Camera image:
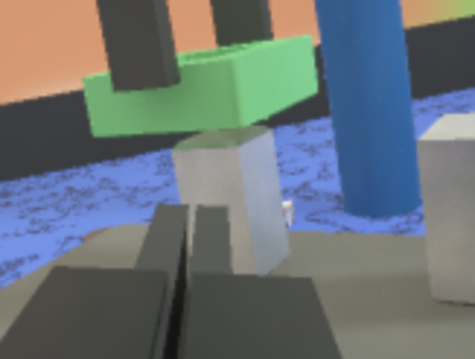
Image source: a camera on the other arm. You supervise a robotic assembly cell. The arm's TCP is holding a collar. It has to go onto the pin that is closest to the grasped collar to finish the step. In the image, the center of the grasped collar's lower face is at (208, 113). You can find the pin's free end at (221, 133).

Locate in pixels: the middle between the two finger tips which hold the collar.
(202, 70)
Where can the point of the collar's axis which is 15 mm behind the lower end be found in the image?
(201, 70)
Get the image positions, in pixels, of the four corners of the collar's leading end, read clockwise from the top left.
(89, 137), (183, 103), (321, 91), (243, 128)
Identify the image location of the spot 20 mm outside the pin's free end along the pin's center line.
(212, 74)
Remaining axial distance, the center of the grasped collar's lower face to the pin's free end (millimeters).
6.6 mm
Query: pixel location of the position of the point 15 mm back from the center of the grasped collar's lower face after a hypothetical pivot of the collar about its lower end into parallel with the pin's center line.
(201, 70)
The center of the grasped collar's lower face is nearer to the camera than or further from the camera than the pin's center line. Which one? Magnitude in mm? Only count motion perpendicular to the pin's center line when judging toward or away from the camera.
Can't tell exactly from this view: somewhere between 1.0 mm further and 25.0 mm further. I'd look again from closer, or from another side.
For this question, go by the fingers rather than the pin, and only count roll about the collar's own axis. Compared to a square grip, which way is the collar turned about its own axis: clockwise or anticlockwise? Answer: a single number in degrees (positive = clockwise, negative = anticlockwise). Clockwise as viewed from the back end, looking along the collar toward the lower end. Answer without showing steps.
0
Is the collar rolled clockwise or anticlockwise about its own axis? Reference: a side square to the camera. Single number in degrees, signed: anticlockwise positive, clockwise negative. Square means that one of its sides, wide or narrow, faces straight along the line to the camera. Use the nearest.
-32
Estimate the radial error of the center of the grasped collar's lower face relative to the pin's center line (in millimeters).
6.9 mm
